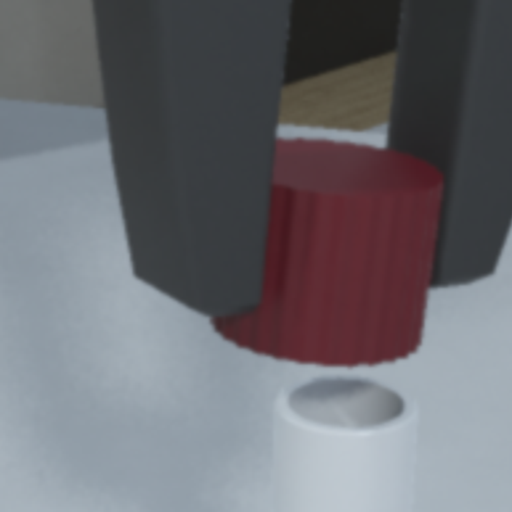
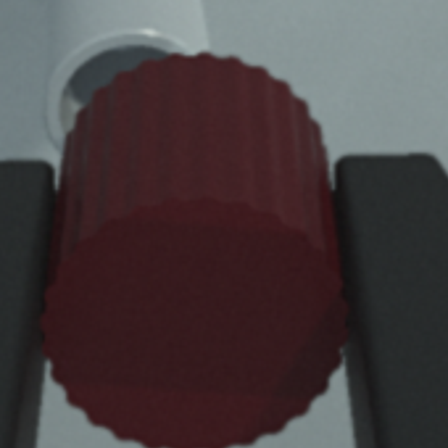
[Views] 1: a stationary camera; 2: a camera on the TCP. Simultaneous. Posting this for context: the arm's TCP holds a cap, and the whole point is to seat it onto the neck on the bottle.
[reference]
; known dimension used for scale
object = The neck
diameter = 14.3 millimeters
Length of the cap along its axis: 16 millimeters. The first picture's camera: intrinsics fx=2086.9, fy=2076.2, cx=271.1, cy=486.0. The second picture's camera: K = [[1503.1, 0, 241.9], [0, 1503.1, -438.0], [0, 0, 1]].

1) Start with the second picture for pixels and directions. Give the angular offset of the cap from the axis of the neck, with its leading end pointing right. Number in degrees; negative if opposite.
5

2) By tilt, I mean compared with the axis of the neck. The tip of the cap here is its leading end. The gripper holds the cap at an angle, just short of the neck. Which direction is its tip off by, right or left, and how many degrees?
Right, 5 degrees
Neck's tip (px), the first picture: (346, 402)
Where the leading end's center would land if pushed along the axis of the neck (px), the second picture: (184, 100)

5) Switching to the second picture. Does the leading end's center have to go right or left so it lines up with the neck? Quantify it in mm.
Left, 4.5 mm

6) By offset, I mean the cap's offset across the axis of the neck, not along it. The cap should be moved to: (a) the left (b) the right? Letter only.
a
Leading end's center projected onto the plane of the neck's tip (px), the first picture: (312, 413)
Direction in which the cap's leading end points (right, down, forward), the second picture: [-0.03, -0.26, 0.97]
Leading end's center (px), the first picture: (315, 329)
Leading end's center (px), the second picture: (194, 169)
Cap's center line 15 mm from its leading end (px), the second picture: (195, 314)
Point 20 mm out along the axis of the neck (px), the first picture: (355, 212)
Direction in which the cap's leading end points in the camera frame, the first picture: [-0.10, 0.91, 0.39]
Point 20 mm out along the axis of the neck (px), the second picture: (145, 281)
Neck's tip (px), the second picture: (130, 108)

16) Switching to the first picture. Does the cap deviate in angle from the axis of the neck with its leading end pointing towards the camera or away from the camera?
Towards

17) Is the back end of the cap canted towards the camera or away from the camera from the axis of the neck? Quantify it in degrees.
Away, 3 deg
